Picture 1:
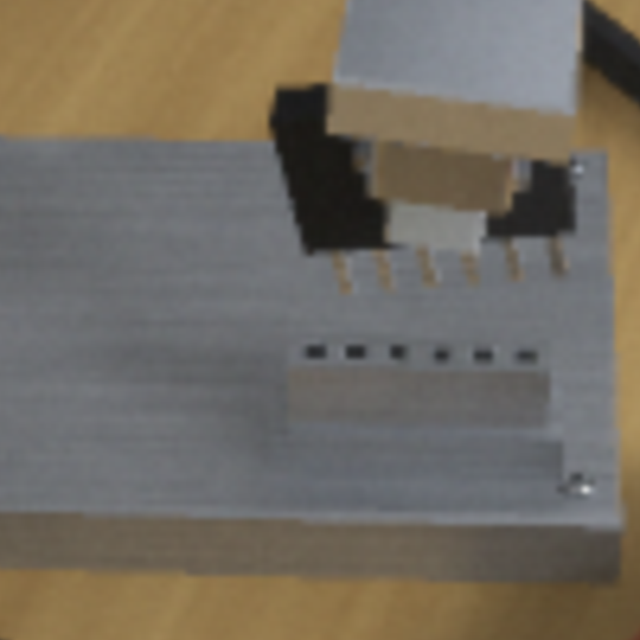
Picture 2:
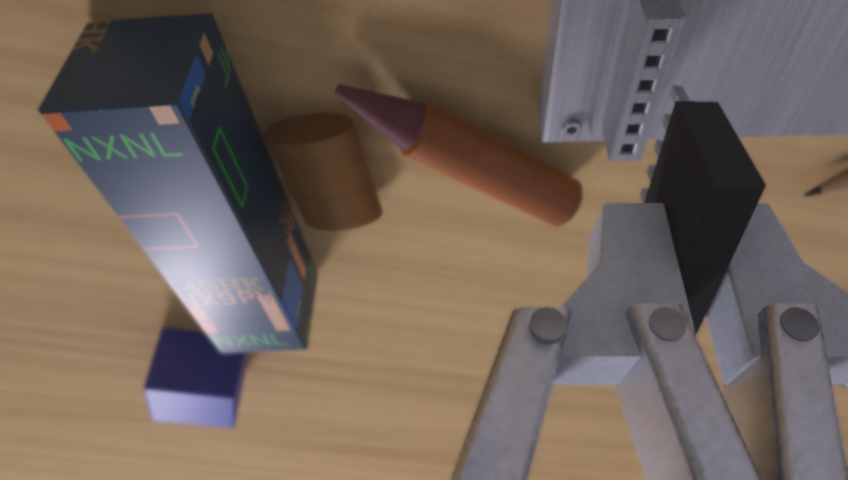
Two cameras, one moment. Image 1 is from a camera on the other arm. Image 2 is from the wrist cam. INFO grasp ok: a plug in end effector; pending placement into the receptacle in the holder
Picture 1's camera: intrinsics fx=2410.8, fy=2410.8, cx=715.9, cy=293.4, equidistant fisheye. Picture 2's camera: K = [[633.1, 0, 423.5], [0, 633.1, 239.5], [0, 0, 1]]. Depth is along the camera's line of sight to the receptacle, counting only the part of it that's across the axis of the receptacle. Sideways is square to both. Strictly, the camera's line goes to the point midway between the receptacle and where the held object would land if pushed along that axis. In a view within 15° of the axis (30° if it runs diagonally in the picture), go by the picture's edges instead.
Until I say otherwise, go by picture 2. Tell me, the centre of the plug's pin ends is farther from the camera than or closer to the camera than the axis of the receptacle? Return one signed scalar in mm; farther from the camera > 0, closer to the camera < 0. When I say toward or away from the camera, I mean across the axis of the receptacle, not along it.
+4.0
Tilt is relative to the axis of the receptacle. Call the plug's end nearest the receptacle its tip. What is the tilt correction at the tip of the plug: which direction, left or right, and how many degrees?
Right, 3.1°
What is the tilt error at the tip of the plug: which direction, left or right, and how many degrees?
Left, 3.1°
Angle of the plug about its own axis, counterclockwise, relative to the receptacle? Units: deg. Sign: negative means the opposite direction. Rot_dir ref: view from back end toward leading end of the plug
-2.8
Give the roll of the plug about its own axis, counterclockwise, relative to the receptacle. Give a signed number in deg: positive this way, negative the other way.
-2.8
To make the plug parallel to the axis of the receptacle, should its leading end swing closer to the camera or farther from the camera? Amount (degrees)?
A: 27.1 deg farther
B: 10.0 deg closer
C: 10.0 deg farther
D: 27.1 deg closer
B
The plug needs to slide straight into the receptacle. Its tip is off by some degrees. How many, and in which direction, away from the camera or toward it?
10.0 degrees, away from the camera.
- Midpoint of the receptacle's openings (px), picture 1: (419, 352)
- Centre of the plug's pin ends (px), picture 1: (453, 281)
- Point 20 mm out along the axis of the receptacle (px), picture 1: (419, 224)
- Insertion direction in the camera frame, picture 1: [-0.09, 0.75, 0.66]
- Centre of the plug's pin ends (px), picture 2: (655, 156)
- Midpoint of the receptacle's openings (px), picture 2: (643, 97)
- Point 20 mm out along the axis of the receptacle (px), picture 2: (667, 181)
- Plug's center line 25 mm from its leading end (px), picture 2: (695, 257)
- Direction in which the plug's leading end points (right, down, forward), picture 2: [0.04, -0.67, 0.74]
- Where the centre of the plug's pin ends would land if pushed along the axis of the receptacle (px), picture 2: (643, 114)
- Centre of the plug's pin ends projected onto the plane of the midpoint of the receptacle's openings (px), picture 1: (452, 347)
